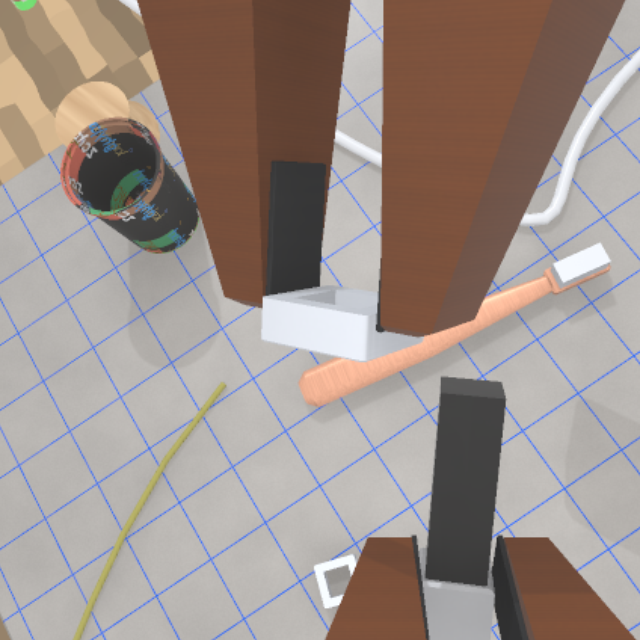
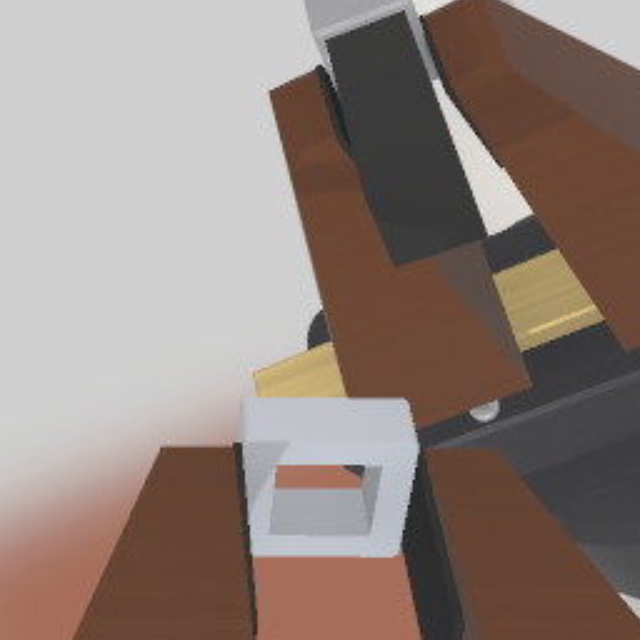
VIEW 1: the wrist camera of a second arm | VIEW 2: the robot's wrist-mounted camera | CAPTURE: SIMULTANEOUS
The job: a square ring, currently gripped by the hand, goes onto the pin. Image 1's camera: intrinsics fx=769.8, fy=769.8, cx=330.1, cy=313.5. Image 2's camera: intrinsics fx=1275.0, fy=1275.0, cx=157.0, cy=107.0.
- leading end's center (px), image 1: (343, 341)
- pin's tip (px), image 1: (472, 387)
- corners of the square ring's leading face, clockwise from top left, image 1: (258, 340), (327, 323), (425, 342), (364, 363)
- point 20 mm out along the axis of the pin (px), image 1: (483, 264)
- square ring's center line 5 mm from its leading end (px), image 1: (345, 306)
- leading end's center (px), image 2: (317, 454)
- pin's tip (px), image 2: (427, 217)
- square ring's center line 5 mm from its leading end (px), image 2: (323, 492)
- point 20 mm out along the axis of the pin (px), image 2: (470, 356)
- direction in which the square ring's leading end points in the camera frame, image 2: [-0.01, -0.54, 0.84]
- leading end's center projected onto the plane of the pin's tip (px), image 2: (306, 387)
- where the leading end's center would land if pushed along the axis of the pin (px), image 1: (339, 407)

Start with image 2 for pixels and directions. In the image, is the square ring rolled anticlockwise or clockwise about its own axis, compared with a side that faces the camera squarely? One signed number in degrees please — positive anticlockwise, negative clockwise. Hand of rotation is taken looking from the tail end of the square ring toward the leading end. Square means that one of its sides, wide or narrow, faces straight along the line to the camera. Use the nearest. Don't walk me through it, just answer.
-11

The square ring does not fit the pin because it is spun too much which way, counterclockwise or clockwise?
clockwise

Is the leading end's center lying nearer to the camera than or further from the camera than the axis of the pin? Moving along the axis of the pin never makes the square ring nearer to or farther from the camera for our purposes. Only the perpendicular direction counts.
further

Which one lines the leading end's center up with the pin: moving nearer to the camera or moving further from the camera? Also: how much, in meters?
nearer, 0.020 m

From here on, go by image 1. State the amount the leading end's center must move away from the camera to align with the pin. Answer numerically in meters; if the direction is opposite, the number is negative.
0.017

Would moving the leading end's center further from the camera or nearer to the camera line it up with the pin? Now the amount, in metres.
further, 0.017 m
